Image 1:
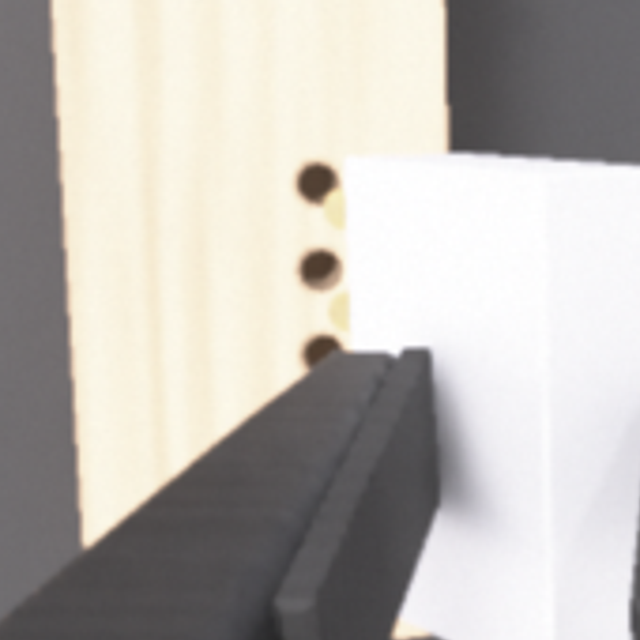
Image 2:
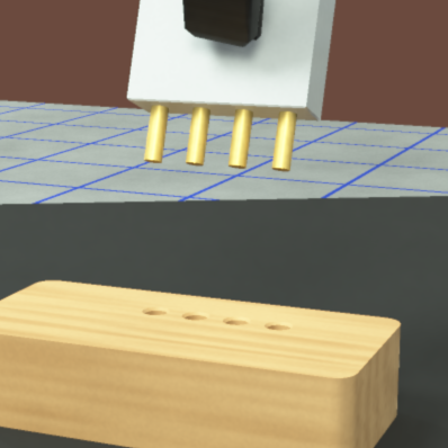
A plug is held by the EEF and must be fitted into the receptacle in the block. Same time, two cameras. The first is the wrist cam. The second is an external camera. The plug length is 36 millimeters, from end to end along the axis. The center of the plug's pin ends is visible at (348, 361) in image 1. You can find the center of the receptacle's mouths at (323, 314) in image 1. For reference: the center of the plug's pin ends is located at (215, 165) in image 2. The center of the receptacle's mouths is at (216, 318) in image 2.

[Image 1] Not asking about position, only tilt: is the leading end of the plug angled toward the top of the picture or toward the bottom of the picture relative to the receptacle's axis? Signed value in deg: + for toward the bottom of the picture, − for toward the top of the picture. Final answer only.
0.4
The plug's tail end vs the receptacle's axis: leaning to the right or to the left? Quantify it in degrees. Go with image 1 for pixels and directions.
21.9° right
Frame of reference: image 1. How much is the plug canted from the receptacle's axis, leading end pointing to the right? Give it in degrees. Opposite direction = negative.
-21.9
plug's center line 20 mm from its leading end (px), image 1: (477, 395)
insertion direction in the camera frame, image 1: [-0.28, -0.18, 0.94]
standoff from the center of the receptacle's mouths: 28 mm
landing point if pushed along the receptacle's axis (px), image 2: (216, 318)
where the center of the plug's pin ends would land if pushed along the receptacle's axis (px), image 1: (323, 314)
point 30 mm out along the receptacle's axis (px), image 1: (350, 365)
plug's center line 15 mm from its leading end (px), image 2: (226, 81)
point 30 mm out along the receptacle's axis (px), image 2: (215, 153)
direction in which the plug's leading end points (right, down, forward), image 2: [-0.13, 0.99, -0.07]
